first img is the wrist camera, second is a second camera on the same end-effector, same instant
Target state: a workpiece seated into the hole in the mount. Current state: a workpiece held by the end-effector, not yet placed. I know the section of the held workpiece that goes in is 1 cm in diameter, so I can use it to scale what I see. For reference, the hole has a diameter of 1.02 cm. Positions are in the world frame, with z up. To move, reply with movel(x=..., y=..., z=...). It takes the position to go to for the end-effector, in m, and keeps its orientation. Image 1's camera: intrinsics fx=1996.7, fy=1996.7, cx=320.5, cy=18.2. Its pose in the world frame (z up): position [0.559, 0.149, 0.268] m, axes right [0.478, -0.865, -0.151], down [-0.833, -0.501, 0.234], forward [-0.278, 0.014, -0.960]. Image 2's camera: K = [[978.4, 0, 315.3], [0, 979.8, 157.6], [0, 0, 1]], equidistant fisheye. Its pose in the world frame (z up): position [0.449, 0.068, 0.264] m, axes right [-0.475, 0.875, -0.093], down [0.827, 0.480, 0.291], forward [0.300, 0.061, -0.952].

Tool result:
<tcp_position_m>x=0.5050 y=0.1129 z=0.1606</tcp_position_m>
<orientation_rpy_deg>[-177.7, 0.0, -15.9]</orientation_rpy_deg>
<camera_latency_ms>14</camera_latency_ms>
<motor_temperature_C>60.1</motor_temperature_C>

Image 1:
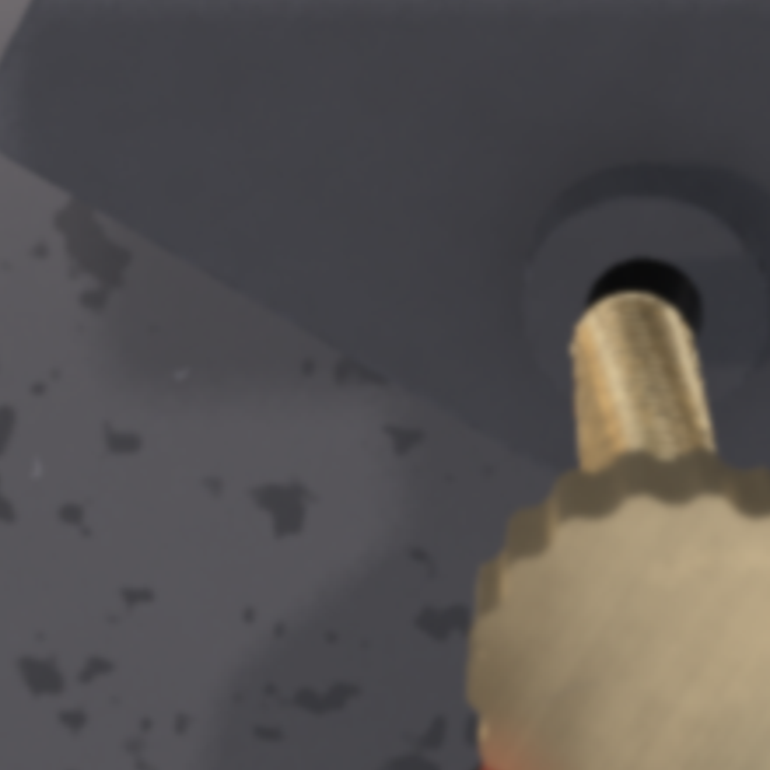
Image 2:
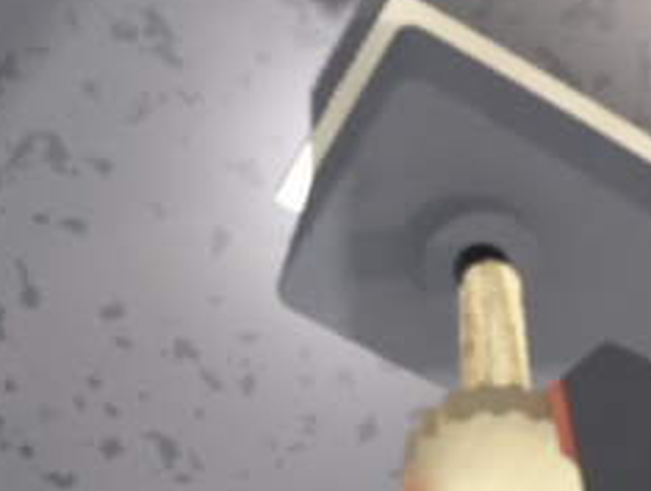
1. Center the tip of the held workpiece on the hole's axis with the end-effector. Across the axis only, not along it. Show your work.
Now at x=0.5050 y=0.1129 z=0.1606
Move by x=0.0005 y=-0.0009 z=0.0000
x: 0.5050 + 0.0005 = 0.5055
y: 0.1129 - 0.0009 = 0.1120
z: 0.1606 + 0.0000 = 0.1606
Answer: movel(x=0.5055, y=0.1120, z=0.1606)
